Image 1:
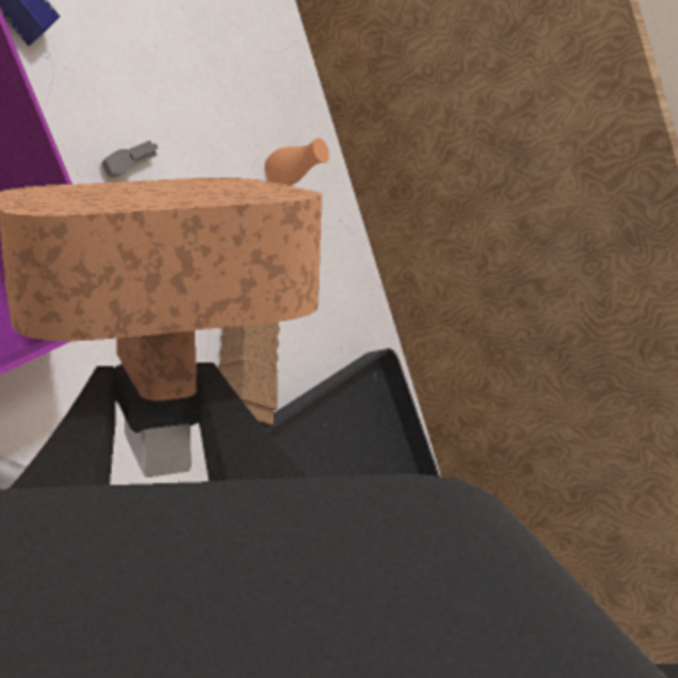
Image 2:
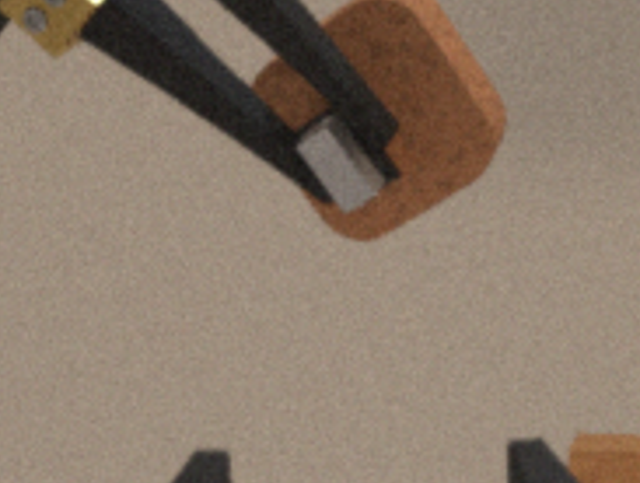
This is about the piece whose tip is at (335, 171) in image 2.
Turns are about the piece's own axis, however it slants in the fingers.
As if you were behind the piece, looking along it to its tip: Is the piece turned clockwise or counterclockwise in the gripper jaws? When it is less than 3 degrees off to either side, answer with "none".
counterclockwise
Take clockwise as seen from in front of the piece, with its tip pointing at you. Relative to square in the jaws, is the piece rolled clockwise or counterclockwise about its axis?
clockwise
